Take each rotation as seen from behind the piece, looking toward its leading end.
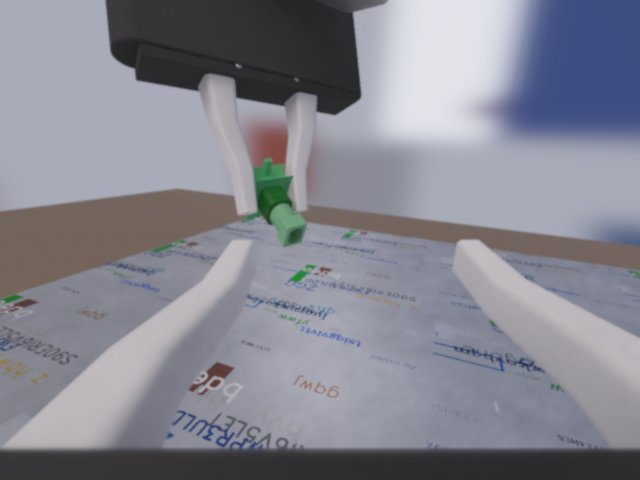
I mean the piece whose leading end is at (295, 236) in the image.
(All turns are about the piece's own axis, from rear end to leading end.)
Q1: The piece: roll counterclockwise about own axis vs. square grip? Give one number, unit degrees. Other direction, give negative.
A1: -9
